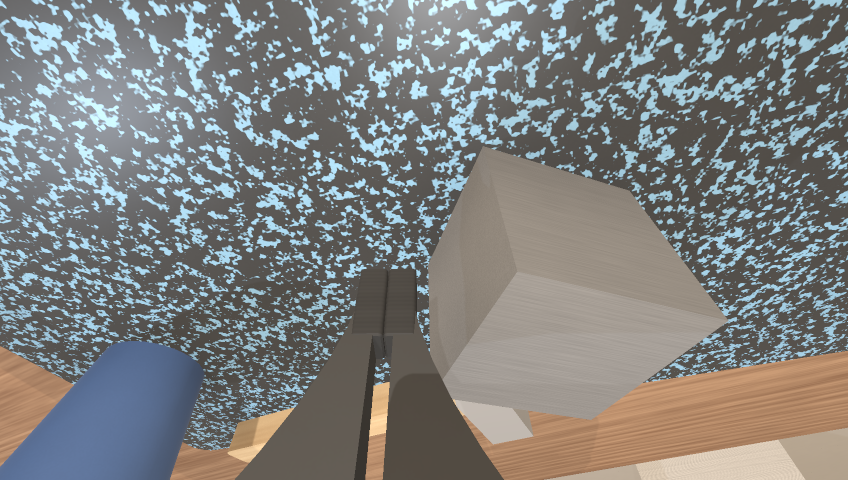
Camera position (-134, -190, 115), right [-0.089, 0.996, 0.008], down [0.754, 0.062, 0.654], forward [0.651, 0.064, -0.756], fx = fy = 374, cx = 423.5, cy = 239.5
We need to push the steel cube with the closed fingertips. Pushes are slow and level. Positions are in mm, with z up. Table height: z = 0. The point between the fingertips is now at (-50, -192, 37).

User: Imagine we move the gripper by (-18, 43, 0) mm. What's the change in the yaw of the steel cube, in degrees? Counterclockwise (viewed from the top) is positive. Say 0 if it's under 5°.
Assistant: -34

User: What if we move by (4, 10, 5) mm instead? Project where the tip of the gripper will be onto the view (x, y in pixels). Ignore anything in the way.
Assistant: (422, 303)

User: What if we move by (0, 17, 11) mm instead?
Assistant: (447, 311)
